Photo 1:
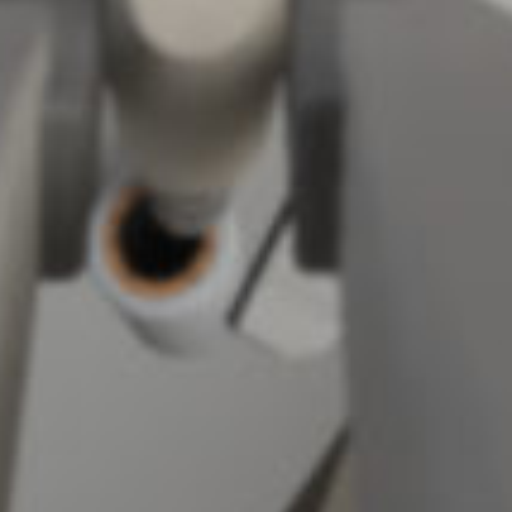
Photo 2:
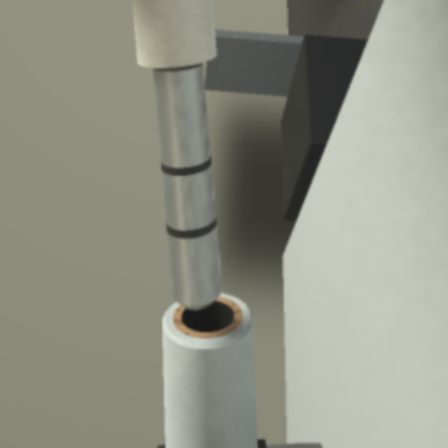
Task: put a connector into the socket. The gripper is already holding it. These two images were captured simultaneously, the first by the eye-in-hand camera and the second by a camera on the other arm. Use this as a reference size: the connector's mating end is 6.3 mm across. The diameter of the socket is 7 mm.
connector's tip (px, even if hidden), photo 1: (191, 193)
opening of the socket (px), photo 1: (160, 236)
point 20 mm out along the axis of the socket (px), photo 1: (139, 193)
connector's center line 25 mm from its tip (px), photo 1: (193, 129)
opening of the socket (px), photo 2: (207, 316)
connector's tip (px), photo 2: (197, 298)
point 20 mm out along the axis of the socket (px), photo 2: (203, 159)
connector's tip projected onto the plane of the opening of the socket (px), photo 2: (198, 333)
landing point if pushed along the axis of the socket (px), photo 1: (195, 202)
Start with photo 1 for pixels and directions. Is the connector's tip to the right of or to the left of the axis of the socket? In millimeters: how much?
3 mm right
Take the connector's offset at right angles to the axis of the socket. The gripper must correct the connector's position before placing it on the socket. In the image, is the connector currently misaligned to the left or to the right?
To the right
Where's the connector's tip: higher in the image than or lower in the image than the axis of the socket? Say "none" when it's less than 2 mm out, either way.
higher
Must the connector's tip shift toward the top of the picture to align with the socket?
no
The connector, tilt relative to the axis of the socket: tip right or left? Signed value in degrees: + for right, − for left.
-4
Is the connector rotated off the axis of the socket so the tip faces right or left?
left
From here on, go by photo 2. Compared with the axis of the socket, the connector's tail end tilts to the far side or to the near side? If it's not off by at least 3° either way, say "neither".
neither
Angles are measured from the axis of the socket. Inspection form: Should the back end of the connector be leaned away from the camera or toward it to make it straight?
The back end should be leaned 2° away from the camera.
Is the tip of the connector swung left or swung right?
It's swung right.
